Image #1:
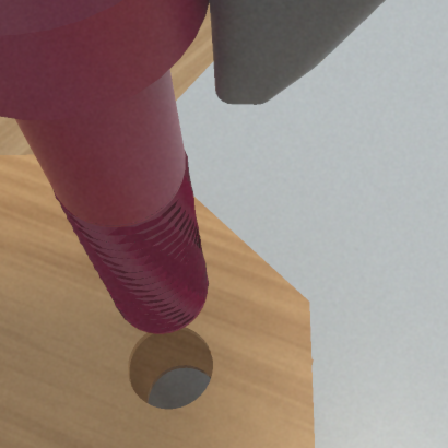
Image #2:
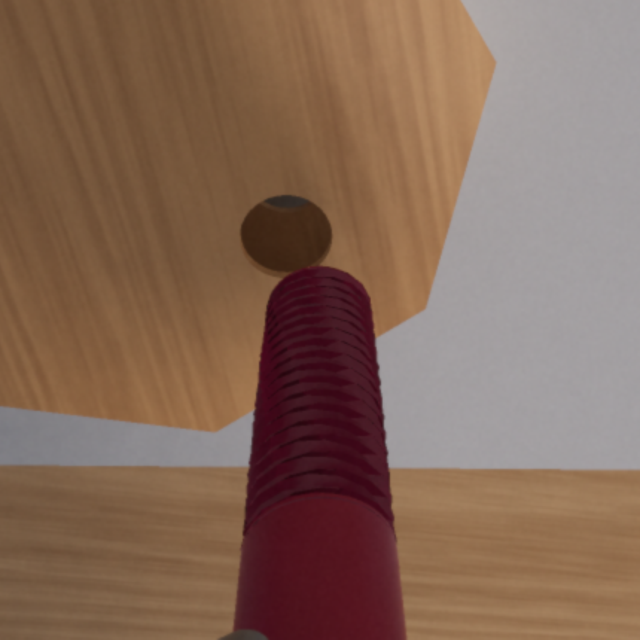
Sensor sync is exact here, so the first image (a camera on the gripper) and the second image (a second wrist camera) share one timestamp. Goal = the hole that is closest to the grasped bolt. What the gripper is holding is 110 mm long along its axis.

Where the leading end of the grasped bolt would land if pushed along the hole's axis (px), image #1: x=177, y=340
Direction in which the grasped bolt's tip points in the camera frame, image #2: [-0.06, -0.41, 0.91]

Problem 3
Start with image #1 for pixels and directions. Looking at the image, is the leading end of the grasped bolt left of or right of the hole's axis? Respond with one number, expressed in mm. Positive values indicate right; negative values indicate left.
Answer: 4

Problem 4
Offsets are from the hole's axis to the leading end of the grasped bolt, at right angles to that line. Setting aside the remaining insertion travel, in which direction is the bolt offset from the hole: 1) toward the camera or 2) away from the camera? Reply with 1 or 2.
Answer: 2
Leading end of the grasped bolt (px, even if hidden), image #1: x=161, y=289
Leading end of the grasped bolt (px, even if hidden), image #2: x=318, y=309

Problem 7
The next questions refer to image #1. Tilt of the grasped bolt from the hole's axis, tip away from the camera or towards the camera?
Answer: Away
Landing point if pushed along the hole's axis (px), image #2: x=313, y=227
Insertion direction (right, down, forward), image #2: [-0.09, -0.39, 0.92]
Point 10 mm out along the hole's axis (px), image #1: x=166, y=354
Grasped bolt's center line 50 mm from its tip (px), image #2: x=319, y=513
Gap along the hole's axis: 36 mm
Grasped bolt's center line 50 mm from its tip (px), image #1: x=125, y=184
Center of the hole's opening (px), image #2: x=286, y=237

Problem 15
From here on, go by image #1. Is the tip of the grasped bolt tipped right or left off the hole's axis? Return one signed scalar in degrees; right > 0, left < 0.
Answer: 1

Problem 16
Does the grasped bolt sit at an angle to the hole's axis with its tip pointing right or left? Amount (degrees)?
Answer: Right, 1°
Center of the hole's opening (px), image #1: x=170, y=366

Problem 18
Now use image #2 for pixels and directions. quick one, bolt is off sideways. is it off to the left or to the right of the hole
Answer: to the right

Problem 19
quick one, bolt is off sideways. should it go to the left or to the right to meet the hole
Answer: to the left

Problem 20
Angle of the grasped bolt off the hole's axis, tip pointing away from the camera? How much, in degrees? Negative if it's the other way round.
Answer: -1

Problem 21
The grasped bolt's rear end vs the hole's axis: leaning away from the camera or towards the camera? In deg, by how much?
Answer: Away, 1°
